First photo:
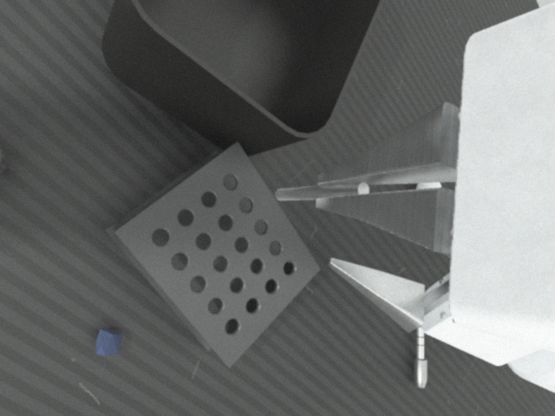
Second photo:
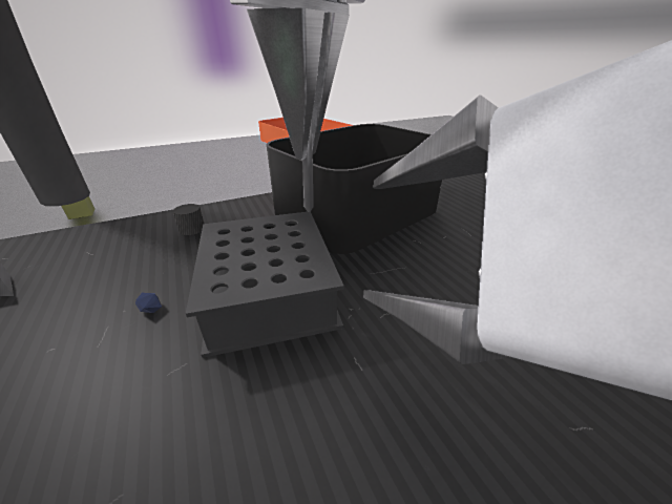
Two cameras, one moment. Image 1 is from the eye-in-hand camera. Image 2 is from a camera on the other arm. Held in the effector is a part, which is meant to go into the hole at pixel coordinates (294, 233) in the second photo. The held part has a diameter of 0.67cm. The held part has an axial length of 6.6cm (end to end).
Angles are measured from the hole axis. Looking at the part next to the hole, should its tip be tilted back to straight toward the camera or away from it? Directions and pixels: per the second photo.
Its tip should be tilted back toward the camera.
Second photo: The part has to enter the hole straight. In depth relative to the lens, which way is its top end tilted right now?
Toward the lens
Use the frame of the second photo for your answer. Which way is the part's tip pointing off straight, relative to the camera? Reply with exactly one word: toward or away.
away
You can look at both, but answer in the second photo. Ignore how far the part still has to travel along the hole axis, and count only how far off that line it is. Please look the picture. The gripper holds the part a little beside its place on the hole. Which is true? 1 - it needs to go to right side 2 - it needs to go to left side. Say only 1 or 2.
2
